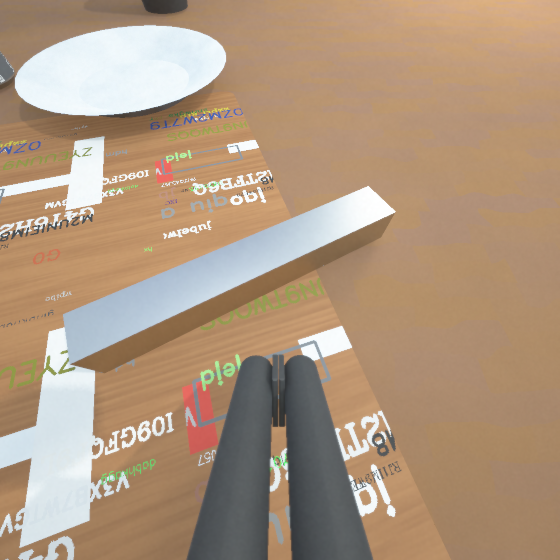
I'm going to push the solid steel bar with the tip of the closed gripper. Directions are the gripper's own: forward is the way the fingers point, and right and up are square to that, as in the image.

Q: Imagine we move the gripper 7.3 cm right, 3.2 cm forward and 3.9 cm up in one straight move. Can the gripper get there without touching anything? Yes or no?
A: Yes

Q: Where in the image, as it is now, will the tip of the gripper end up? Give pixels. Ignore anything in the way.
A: (430, 260)

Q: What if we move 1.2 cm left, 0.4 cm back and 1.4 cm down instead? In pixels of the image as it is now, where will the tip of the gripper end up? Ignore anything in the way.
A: (247, 414)
